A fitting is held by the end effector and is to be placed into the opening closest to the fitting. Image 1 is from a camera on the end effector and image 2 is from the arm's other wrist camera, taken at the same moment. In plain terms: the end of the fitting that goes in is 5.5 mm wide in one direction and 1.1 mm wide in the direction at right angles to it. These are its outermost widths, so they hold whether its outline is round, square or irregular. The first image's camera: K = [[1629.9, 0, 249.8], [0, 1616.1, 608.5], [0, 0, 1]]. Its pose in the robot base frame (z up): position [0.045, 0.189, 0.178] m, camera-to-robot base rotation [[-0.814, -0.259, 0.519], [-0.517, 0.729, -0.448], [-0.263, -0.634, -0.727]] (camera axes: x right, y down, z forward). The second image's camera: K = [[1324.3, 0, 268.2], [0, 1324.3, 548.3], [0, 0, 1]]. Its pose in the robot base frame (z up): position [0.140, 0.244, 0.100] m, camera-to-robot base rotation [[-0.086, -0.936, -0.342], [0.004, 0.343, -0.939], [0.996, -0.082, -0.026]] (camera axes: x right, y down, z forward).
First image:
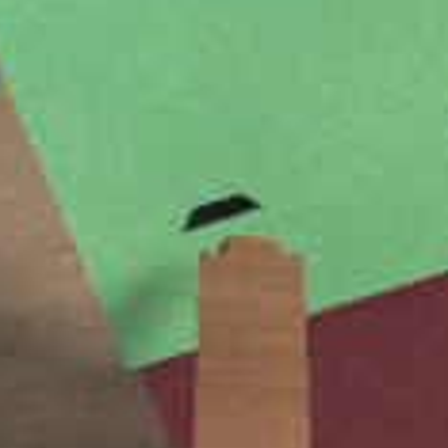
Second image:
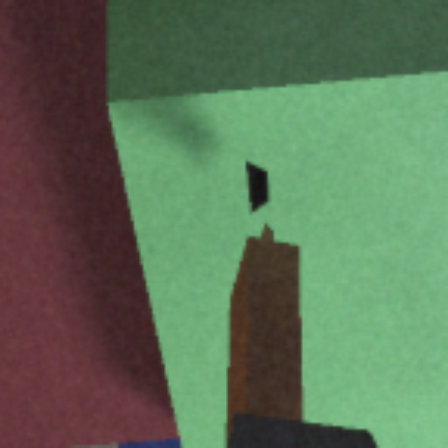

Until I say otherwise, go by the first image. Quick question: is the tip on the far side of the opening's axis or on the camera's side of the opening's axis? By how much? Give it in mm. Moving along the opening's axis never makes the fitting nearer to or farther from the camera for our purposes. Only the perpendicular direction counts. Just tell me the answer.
0.3 mm to the camera's side

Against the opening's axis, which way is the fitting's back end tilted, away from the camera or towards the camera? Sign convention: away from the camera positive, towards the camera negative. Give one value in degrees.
3.5

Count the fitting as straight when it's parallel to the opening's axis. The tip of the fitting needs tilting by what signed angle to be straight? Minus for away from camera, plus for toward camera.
-3.5°

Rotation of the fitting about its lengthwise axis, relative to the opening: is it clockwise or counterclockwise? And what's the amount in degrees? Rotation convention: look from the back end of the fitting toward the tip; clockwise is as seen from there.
17.3 degrees clockwise

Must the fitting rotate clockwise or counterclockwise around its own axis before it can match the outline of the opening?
counterclockwise

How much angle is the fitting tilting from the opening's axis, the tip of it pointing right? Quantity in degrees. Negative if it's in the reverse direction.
8.9
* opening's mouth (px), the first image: [219, 210]
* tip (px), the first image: [250, 241]
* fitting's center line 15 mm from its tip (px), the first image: [250, 364]
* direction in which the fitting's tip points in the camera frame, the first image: [0.00, -0.79, 0.62]
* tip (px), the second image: [263, 242]
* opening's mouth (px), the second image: [258, 187]
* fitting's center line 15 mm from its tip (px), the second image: [263, 344]
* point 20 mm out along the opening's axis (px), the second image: [270, 341]
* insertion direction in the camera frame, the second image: [-0.06, -0.87, 0.49]
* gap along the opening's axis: 5.8 mm
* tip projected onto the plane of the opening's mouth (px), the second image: [260, 200]
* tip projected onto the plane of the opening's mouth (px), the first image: [240, 202]
